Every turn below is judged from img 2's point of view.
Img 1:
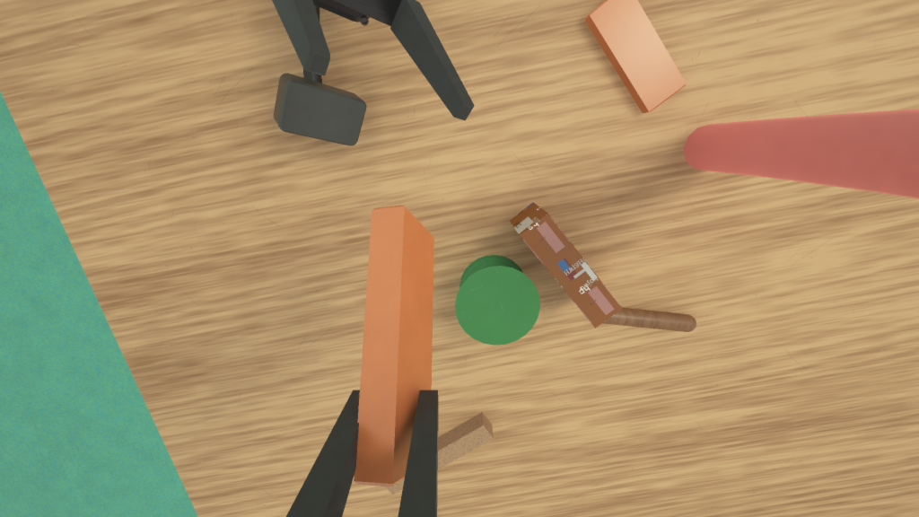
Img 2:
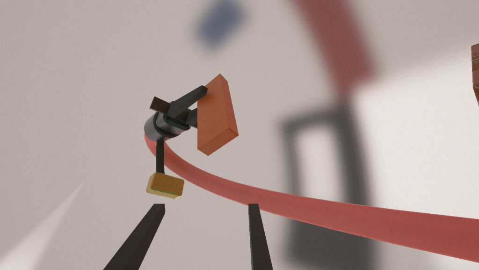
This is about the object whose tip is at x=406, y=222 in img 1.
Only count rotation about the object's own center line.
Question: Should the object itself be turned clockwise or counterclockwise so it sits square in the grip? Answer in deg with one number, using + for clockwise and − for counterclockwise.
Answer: -14.5
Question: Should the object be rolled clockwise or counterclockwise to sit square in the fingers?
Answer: Counterclockwise
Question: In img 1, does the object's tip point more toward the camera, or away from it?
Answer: Away
